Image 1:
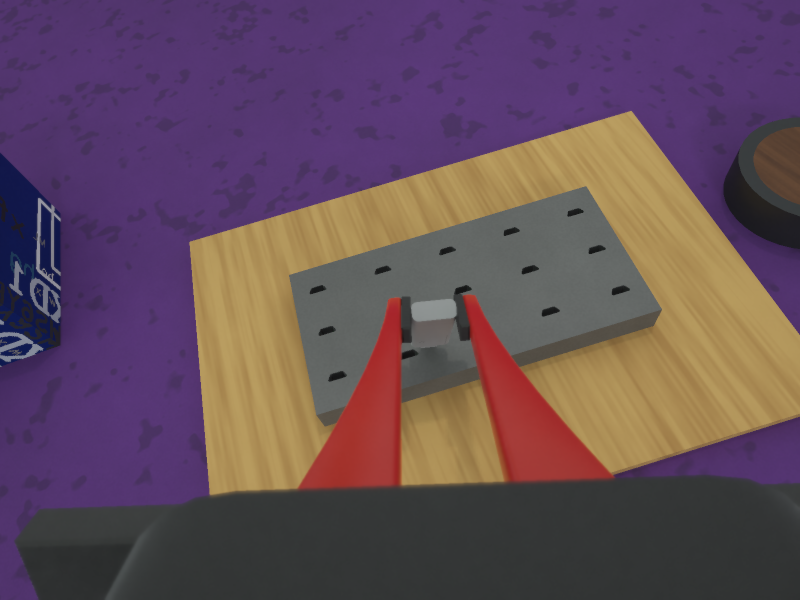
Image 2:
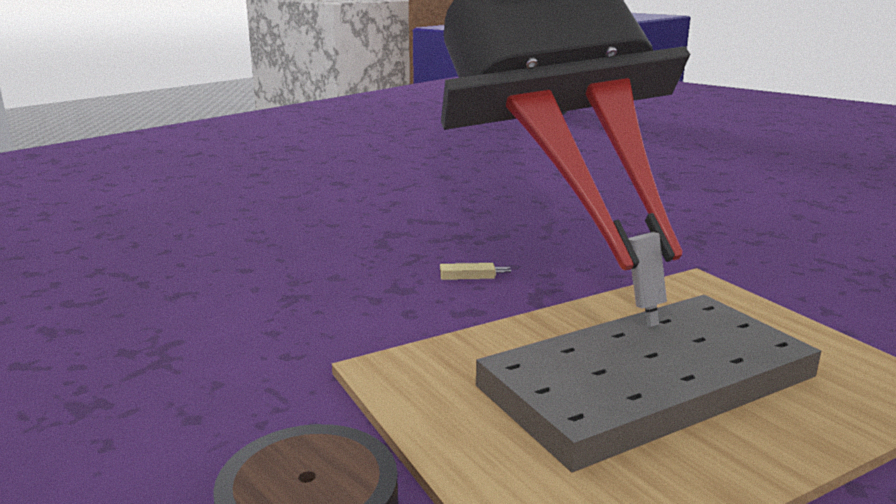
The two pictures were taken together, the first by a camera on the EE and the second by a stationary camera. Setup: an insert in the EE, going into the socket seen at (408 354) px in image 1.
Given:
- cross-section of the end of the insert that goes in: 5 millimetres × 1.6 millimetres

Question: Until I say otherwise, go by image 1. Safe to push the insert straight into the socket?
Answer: No. Swing the insert's top 5 degrees to the left and 13 degrees away from the viewer, pivoting on its leading end. Twist it 10 degrees anticlockwise, as seen from its top. Move the insert 6.5 mm to the left and 1.2 mm toward the viewer. Then push it straight in.
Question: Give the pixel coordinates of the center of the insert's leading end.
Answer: [428, 344]
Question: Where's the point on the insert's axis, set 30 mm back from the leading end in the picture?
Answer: [433, 314]
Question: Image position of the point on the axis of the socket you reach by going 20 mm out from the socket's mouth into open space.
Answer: [399, 322]
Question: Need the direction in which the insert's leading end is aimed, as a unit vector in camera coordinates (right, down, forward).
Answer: [0.00, 0.33, 0.94]
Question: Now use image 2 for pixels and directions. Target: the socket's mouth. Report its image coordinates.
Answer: [665, 321]
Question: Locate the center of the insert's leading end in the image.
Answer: [654, 324]
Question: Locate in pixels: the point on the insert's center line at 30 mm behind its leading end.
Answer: [644, 245]
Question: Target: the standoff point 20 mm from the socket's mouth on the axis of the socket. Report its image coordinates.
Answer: [672, 271]
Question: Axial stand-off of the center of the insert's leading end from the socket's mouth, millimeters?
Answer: 0.6 mm
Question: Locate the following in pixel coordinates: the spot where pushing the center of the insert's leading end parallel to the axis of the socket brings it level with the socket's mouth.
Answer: [653, 326]
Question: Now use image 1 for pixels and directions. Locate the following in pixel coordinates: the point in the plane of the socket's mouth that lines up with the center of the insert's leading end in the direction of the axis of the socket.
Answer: [428, 345]
